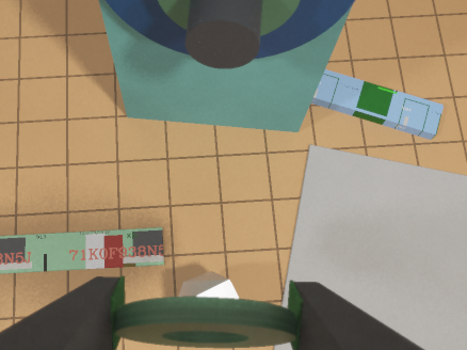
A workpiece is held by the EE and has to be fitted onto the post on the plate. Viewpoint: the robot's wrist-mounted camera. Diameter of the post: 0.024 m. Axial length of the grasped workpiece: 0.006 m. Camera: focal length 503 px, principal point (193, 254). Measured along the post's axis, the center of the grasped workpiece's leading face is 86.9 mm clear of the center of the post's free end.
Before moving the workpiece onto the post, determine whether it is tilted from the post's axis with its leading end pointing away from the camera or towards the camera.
away

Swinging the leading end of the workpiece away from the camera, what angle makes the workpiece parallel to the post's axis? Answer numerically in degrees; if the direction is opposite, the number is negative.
-3

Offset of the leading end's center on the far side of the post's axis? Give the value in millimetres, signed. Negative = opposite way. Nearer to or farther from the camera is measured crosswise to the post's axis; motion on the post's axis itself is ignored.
-0.5

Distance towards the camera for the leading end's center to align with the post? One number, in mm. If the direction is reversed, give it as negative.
-0.5

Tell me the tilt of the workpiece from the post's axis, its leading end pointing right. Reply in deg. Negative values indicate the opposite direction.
-4

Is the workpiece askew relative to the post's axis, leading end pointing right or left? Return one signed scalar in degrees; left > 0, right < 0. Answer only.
4

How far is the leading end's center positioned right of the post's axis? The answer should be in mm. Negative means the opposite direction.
2.4

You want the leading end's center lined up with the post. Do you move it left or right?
left
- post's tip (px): (222, 46)
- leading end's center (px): (205, 314)
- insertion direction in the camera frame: [0.09, -0.97, 0.24]
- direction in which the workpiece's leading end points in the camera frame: [0.03, -0.96, 0.29]
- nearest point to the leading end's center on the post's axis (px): (197, 314)
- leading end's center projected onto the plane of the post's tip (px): (229, 46)
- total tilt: 5°
